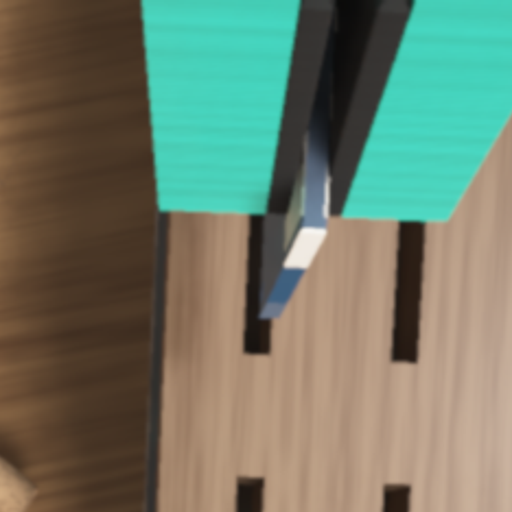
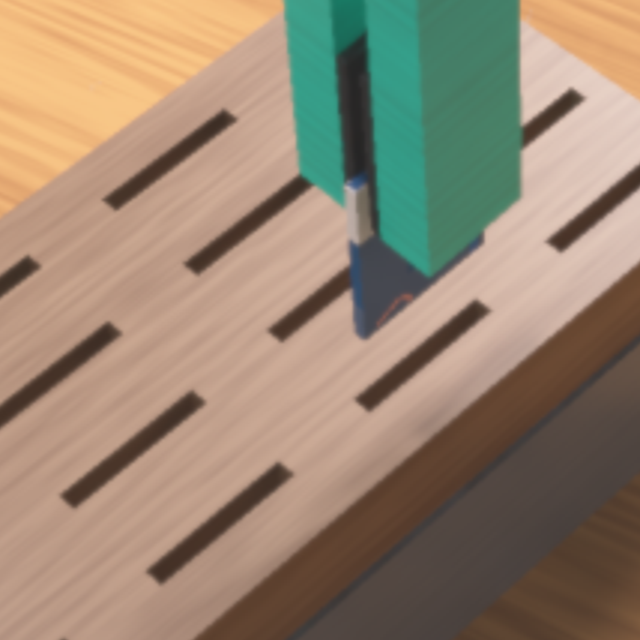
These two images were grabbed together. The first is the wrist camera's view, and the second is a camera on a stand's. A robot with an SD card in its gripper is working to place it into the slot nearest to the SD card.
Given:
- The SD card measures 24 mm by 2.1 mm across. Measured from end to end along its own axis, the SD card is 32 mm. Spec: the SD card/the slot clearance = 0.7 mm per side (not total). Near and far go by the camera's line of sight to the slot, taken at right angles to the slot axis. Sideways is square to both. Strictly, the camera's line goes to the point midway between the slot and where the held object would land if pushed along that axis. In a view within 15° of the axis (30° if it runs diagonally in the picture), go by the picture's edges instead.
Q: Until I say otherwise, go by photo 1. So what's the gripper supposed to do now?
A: It's lined up and straight, so slide it straight in.
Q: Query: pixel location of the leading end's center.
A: x=274, y=205
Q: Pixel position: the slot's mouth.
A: x=261, y=248
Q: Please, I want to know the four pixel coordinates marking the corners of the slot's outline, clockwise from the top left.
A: x=252, y=139, x=280, y=141, x=270, y=355, x=242, y=354
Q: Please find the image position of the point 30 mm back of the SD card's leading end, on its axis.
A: x=317, y=89
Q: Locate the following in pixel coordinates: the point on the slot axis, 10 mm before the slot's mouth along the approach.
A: x=271, y=224
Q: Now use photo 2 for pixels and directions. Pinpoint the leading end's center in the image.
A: x=420, y=288
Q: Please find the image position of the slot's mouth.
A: x=423, y=354
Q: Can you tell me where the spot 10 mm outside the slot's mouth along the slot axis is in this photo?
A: x=421, y=310
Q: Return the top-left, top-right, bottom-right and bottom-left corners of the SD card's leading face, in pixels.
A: x=354, y=334, x=473, y=236, x=484, y=244, x=365, y=342
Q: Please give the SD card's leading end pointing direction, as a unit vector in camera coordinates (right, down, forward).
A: [0.03, 0.73, 0.69]
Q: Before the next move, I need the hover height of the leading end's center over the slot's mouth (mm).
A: 16 mm
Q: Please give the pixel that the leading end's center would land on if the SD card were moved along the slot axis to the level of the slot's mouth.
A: x=423, y=357
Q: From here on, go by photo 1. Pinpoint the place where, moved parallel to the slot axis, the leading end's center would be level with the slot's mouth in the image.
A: x=258, y=244
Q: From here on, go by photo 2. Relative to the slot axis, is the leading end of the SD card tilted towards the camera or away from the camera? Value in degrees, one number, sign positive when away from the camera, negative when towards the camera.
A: 1
